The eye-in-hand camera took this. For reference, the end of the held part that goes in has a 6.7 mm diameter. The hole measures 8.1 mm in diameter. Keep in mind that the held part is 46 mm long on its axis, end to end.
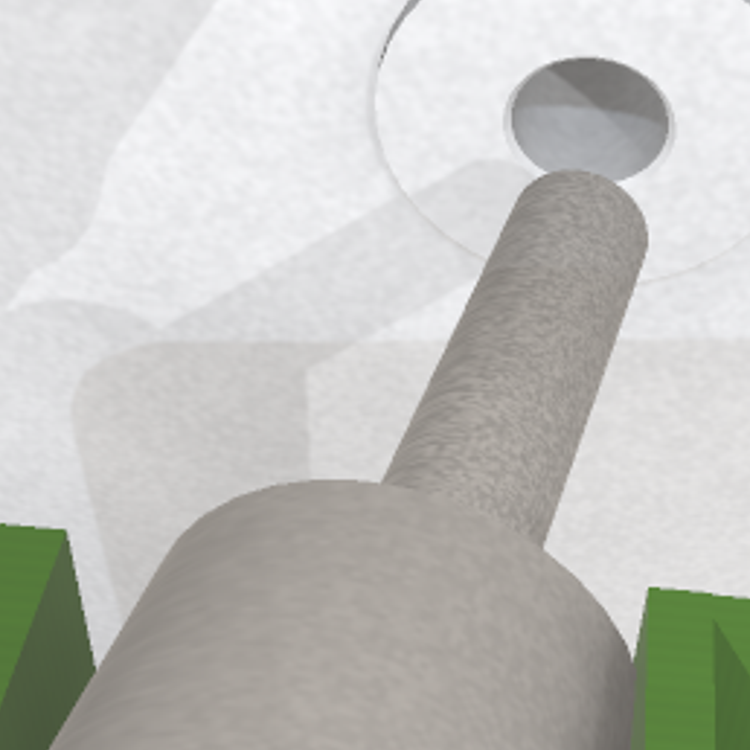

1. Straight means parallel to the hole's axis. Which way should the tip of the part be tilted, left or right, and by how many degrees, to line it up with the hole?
Left, 9 degrees
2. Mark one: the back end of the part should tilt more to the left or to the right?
right
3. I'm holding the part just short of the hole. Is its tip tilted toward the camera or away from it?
Away from the camera.
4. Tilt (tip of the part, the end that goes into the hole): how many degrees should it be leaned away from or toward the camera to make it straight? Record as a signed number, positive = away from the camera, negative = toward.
-11°
